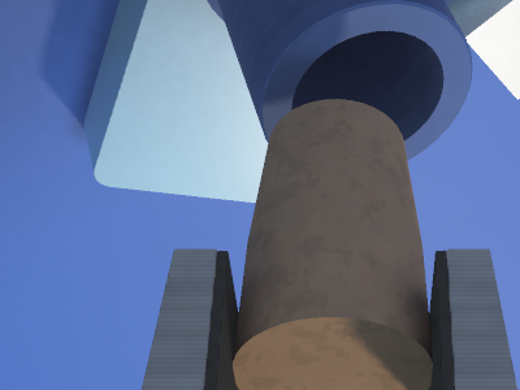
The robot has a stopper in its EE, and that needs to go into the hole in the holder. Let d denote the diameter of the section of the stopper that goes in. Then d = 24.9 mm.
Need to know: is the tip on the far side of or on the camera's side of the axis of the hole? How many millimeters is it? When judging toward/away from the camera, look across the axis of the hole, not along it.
camera's side, 3.7 mm
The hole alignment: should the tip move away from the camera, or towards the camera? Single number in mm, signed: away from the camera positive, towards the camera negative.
3.7
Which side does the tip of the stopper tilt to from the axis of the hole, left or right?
right
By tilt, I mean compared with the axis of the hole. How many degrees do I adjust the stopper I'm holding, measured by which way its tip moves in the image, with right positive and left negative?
-16°
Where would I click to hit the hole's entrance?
[368, 98]
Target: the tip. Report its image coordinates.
[336, 150]
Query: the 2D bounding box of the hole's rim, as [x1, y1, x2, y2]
[291, 31, 443, 158]
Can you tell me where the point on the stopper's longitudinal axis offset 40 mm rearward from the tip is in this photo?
[333, 372]
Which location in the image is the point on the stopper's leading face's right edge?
[402, 135]
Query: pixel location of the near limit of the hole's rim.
[345, 40]
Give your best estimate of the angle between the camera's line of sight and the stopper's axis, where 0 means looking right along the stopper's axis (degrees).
46°
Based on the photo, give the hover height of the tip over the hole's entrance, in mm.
11.3 mm
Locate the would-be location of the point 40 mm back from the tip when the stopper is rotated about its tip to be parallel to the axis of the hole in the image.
[419, 356]
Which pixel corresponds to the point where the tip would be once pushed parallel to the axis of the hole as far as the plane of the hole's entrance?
[317, 102]
